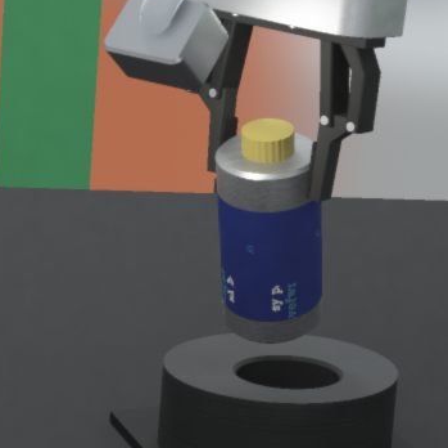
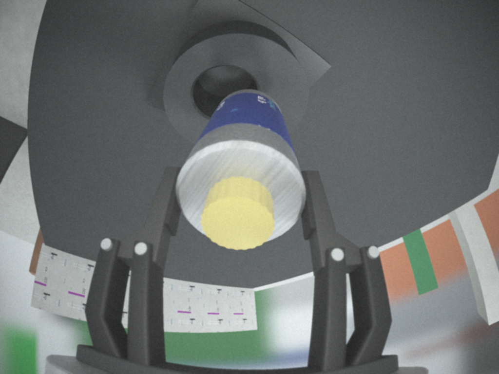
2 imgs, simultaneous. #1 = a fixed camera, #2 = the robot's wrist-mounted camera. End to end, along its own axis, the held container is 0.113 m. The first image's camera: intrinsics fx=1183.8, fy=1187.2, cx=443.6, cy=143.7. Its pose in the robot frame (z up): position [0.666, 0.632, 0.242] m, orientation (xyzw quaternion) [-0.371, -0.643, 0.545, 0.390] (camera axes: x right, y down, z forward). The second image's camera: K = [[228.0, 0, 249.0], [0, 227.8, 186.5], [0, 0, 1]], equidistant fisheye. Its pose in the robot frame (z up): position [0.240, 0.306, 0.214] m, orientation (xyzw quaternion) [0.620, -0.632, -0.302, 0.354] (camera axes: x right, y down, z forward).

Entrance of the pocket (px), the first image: (288, 371)
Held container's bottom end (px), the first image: (273, 316)
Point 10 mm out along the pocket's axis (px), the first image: (289, 353)
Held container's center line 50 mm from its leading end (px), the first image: (271, 237)
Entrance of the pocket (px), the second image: (225, 96)
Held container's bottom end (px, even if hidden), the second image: (248, 121)
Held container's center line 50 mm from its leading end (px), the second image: (245, 149)
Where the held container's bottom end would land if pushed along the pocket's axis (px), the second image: (246, 104)
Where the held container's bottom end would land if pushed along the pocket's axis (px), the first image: (269, 360)

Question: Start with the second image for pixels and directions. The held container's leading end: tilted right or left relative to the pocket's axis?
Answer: Right

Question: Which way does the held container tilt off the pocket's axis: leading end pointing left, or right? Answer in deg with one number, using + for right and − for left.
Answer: +6

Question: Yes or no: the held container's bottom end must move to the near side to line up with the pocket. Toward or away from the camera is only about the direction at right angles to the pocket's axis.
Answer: Yes

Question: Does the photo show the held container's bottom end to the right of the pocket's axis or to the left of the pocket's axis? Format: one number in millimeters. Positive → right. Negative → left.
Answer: +17.4

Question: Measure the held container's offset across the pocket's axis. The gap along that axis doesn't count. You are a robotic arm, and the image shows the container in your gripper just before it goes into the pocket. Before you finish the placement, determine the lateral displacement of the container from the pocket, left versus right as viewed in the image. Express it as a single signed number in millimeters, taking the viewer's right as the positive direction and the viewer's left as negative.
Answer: +17.4 mm

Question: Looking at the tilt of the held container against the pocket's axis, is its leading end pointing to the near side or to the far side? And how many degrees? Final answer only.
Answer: Far side, 21°

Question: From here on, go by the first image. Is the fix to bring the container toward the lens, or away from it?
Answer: Toward the lens, 16.8 mm.

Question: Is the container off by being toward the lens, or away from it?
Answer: Away from the lens, 16.8 mm.
